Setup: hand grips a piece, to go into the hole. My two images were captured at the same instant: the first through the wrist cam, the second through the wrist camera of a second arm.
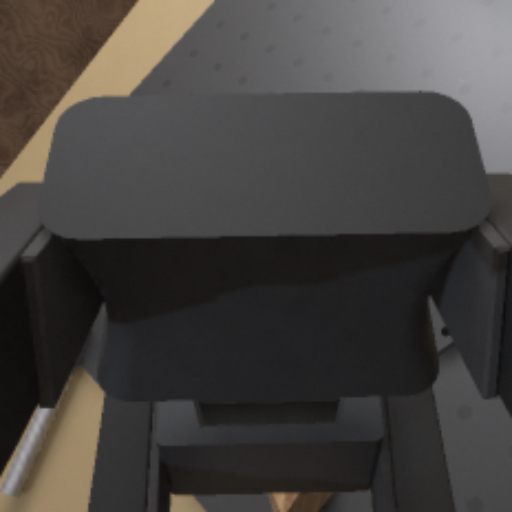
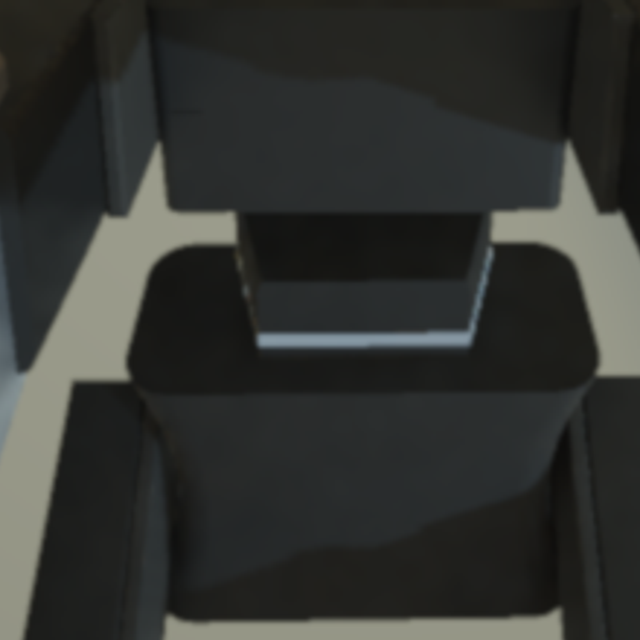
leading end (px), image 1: [268, 365]
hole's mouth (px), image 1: [269, 384]
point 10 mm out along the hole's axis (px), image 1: [268, 357]
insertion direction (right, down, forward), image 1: [0.00, 0.63, 0.78]
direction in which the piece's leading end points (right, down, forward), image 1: [0.00, 0.63, 0.78]
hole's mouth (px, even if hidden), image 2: [364, 144]
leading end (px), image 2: [364, 237]
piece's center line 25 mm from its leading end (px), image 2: [364, 391]
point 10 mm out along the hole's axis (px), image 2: [364, 214]
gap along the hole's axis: 11.4 mm
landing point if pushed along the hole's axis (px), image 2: [364, 157]
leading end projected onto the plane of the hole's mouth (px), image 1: [269, 395]

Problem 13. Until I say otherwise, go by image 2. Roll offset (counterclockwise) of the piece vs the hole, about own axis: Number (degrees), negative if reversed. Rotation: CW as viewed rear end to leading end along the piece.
0

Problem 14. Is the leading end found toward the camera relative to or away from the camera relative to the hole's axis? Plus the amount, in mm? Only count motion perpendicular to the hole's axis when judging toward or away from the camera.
2.5 mm toward

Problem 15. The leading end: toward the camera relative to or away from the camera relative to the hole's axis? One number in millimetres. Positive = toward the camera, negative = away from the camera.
+2.5
